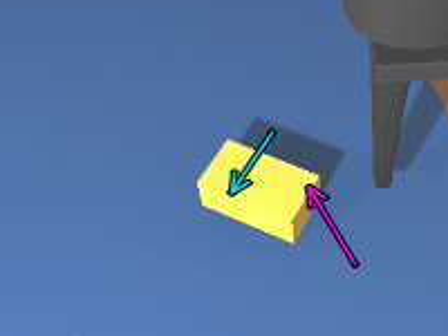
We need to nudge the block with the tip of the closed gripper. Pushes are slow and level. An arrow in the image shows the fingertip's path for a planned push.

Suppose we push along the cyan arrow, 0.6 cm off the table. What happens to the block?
It slides, and turns counterclockwise by about 45° (seen from above).
